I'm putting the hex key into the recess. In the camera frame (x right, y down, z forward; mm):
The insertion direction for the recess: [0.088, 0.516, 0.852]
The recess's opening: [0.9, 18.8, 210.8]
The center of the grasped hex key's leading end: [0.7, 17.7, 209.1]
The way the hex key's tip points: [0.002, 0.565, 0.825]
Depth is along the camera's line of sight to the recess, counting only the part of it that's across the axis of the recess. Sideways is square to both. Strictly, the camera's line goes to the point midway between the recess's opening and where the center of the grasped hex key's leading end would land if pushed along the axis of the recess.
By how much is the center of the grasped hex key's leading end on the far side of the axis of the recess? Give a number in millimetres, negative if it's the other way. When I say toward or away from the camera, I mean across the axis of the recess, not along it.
0
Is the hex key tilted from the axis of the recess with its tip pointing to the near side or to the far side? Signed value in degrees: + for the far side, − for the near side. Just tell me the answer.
-2
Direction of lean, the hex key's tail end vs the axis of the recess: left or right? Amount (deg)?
5° right
